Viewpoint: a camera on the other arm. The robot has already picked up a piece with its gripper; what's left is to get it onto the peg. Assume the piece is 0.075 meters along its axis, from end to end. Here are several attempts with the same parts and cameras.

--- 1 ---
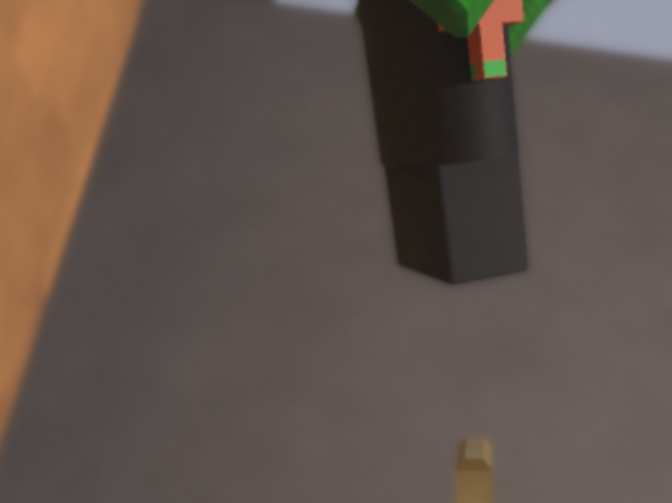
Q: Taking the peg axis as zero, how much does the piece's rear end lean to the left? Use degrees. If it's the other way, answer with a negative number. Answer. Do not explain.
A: 6

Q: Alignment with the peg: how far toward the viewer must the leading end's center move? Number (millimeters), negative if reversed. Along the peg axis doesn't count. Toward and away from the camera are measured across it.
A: -2.6

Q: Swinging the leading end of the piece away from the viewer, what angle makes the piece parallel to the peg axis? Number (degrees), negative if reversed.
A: -7

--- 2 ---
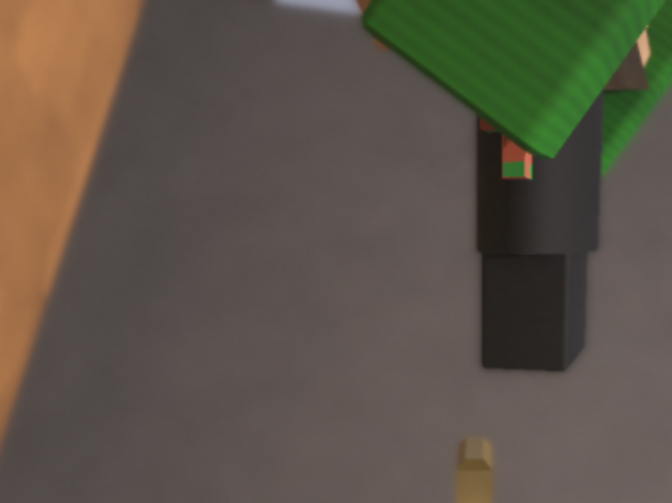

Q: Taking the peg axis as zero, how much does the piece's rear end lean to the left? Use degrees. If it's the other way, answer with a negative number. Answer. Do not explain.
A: 0

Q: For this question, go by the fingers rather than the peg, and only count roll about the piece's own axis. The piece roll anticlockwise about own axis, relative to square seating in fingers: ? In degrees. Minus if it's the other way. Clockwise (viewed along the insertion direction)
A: 0

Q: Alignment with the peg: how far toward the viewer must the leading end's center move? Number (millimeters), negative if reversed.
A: -3.2

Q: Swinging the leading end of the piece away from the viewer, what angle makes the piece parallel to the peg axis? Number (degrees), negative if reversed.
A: 0

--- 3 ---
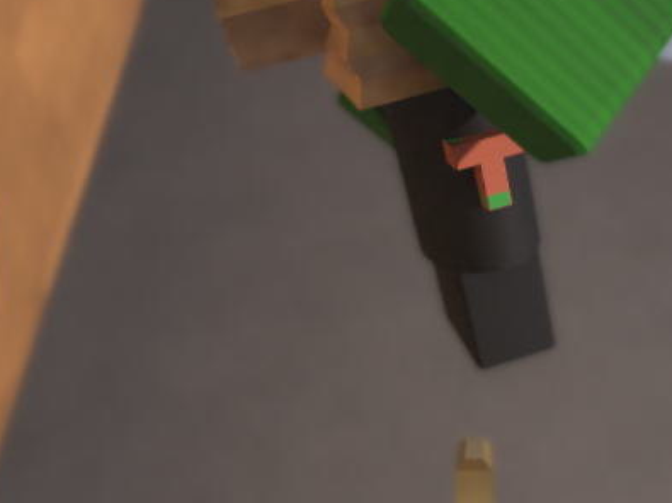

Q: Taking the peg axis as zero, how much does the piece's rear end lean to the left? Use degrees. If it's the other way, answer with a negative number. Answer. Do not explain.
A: 12

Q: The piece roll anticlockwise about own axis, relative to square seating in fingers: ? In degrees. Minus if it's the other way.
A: -3

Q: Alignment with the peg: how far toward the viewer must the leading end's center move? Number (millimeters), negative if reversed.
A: 2.0

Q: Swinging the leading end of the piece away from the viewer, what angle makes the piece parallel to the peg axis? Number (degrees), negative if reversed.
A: -18

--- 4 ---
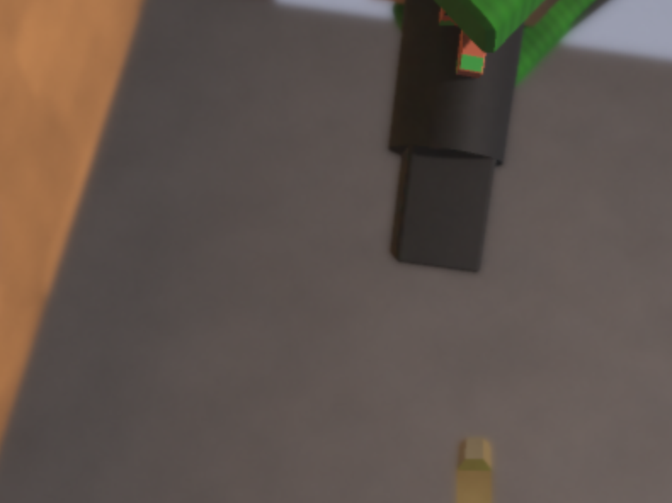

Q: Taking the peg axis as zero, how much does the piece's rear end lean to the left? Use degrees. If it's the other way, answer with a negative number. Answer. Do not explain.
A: -8

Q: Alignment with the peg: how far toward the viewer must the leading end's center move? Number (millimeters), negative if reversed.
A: 0.3

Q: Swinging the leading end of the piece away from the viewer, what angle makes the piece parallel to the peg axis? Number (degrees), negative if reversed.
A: 0

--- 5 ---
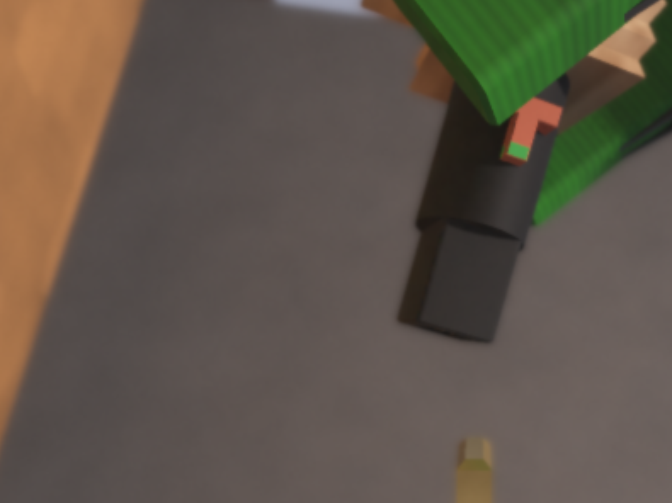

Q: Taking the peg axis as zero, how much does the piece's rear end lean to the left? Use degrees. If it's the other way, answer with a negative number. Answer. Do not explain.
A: -16

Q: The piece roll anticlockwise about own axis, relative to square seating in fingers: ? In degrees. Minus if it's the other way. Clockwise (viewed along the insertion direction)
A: 23

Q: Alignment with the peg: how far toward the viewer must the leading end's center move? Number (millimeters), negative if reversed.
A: 2.7

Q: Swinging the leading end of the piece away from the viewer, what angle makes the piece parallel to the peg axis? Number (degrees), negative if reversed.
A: 10

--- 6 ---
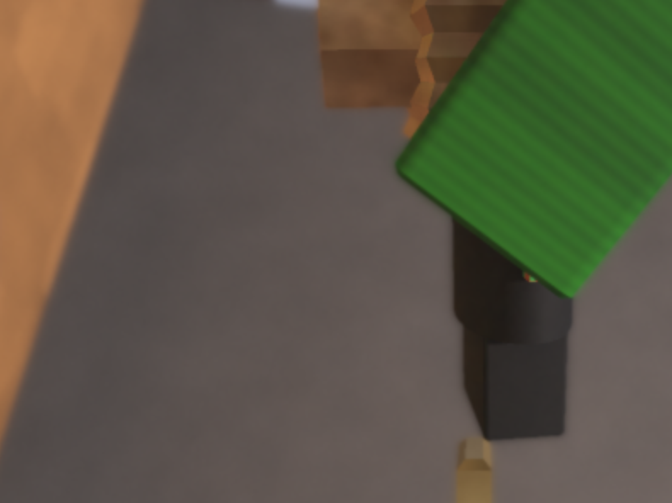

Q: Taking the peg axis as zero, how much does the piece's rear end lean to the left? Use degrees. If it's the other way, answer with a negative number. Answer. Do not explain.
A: 0

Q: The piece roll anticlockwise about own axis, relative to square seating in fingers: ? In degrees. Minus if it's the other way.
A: 9

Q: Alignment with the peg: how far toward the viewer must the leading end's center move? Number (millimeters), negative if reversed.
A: 0.2

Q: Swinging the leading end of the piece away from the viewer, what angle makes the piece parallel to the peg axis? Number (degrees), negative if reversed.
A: -10

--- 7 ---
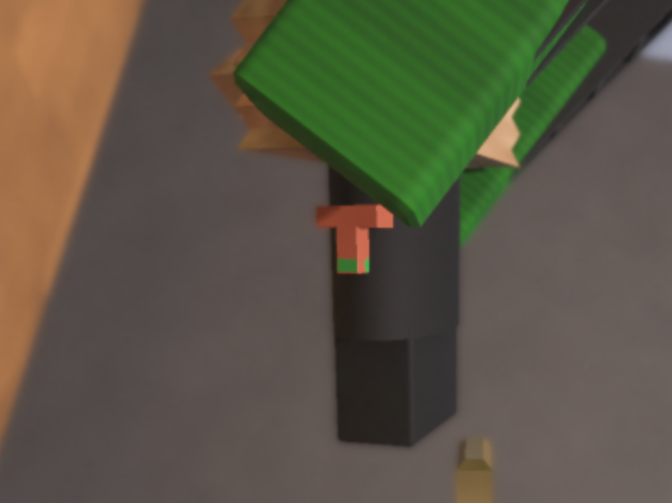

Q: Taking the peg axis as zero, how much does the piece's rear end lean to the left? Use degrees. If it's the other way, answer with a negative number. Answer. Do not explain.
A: 0

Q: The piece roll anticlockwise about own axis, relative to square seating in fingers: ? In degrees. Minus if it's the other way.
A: -15

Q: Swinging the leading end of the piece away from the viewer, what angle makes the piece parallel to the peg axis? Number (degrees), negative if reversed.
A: 0

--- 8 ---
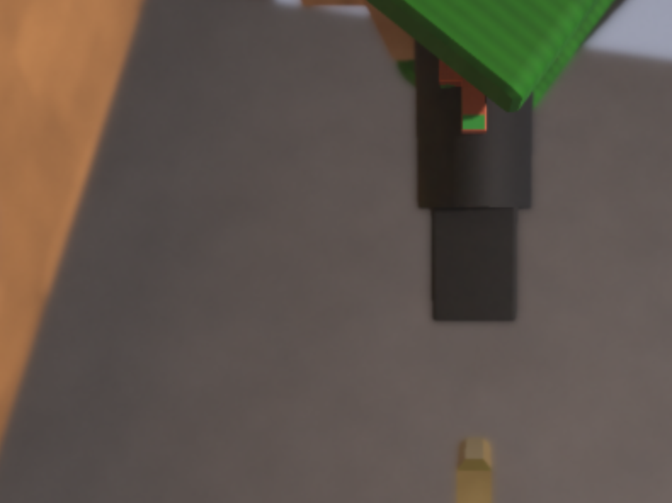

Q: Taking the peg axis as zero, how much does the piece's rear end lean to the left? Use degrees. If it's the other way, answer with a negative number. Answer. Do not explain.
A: 0

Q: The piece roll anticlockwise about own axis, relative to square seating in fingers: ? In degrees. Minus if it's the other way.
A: 0

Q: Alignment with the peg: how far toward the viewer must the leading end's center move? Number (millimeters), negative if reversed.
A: 0.0

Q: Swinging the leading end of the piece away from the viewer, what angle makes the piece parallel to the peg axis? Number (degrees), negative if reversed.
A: 0
